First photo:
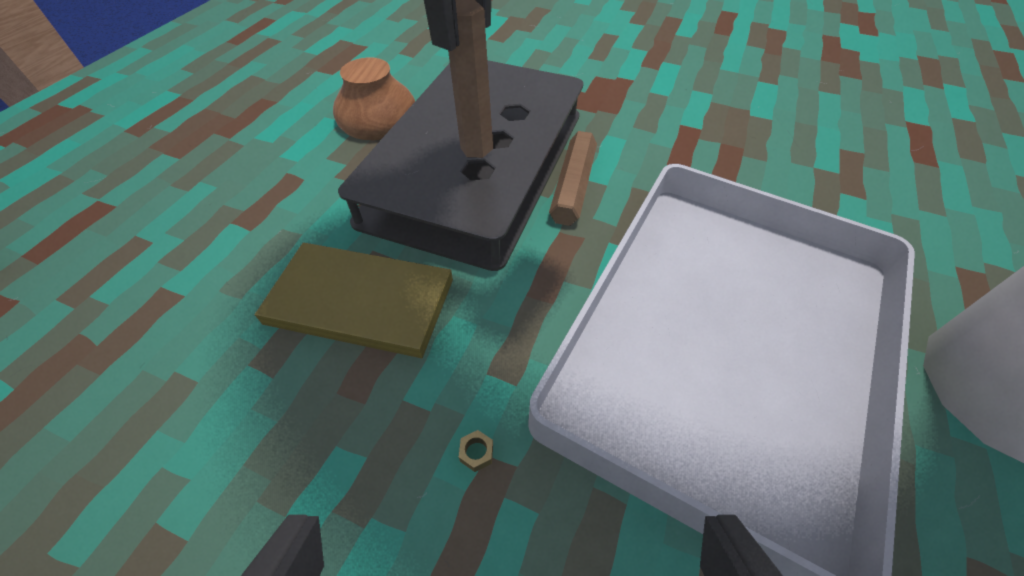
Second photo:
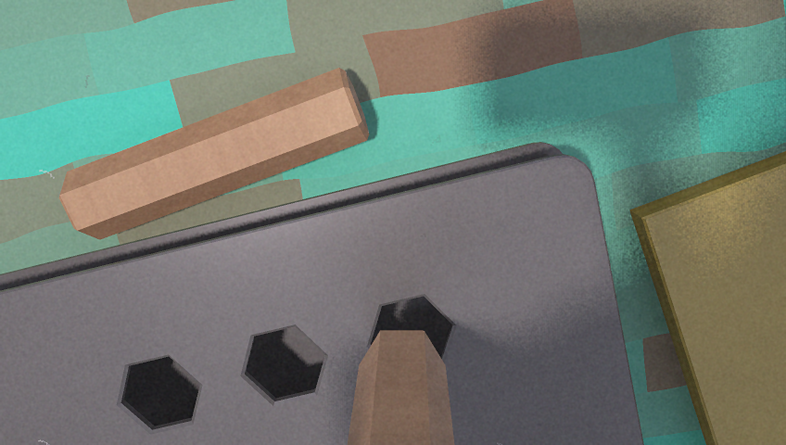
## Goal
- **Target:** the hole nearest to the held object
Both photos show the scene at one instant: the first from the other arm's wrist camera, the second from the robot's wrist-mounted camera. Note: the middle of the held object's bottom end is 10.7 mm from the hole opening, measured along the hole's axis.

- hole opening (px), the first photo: [477, 169]
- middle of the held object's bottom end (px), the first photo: [477, 150]
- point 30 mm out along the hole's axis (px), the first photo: [474, 121]
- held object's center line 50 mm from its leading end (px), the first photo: [467, 55]
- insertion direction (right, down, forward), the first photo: [0.00, 0.60, 0.80]
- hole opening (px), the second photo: [411, 336]
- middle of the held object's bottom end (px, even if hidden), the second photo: [402, 362]
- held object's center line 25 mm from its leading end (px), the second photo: [401, 430]
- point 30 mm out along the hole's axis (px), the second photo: [414, 401]
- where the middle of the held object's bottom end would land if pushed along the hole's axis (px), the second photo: [401, 342]
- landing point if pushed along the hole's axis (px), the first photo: [478, 166]

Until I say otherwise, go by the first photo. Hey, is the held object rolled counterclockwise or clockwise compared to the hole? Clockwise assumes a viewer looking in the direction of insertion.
clockwise

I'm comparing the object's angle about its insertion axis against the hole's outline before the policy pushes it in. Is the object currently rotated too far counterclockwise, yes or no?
No.

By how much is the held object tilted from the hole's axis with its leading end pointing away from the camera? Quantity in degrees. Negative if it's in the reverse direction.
-2

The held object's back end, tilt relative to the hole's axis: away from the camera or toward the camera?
away

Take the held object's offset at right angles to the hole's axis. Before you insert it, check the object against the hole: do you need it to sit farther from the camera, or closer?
Closer

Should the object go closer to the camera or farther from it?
Closer

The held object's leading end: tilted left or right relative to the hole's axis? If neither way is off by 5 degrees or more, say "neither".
neither
